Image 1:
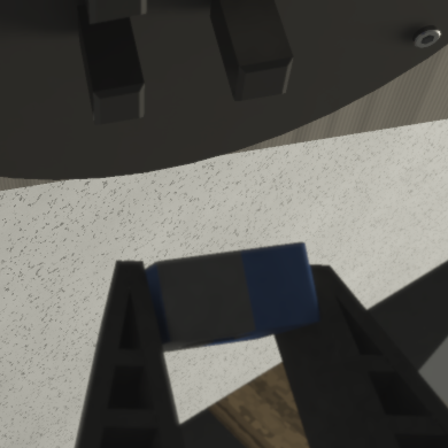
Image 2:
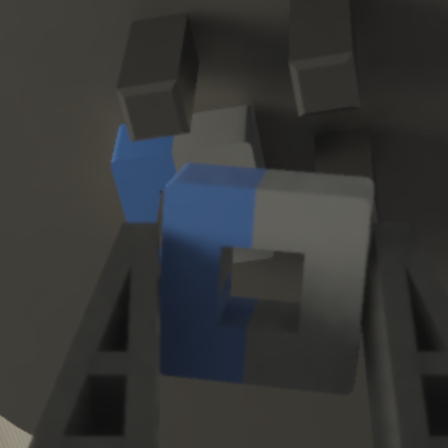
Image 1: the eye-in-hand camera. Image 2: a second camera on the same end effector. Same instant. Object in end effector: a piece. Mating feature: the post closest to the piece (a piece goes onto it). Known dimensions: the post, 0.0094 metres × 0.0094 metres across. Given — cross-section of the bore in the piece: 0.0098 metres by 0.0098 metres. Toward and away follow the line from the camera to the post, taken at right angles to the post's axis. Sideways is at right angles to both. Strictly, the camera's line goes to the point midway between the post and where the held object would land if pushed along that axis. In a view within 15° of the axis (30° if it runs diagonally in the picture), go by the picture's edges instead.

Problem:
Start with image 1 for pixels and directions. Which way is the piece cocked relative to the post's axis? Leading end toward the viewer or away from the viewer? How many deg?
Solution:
22.0 deg toward
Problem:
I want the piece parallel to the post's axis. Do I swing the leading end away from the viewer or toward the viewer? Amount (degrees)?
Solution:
22.0 deg away
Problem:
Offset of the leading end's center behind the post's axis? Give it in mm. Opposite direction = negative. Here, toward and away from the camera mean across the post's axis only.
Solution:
-1
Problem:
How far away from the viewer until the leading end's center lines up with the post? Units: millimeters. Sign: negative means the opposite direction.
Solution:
1
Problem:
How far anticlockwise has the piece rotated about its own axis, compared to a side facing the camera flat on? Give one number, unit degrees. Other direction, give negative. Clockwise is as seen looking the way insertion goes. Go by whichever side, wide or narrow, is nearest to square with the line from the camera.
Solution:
-22.0
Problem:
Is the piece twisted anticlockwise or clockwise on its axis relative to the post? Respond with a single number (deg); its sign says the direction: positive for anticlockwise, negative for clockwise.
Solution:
-12.4
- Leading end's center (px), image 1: (203,266)
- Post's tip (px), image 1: (119,108)
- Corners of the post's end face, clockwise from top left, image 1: (99,98), (139,91), (139,118), (100,124)
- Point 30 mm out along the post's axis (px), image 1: (146,240)
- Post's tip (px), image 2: (325,88)
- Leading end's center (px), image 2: (271,262)
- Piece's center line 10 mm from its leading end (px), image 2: (262,284)
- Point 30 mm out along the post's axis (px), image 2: (328,201)
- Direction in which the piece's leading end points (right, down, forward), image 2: [0.16, -0.28, 0.95]
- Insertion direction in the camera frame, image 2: [0.07, -0.61, 0.79]
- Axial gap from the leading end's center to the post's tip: 38 mm
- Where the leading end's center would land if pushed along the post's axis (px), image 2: (276,110)
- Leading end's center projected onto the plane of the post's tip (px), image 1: (162,92)
